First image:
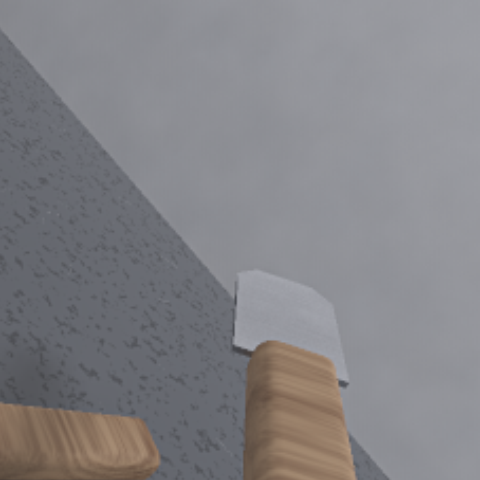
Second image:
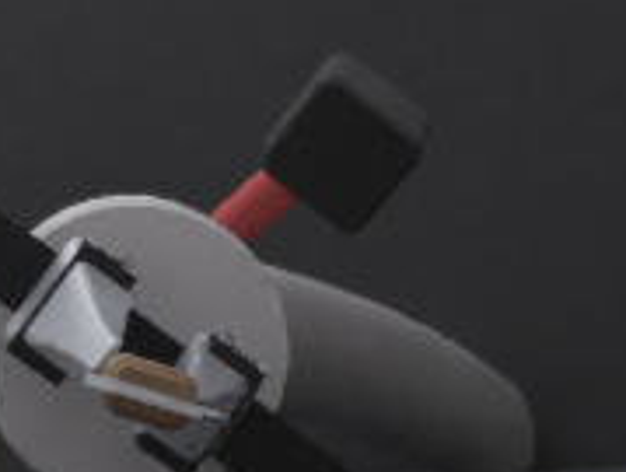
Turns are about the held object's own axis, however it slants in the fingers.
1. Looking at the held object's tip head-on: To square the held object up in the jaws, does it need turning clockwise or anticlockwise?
Clockwise

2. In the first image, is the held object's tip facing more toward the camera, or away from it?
Away

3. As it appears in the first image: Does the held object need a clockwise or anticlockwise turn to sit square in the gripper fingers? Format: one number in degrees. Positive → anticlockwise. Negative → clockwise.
18.9

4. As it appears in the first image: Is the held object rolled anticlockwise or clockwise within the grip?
Clockwise

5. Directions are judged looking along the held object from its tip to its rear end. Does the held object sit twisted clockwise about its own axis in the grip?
No
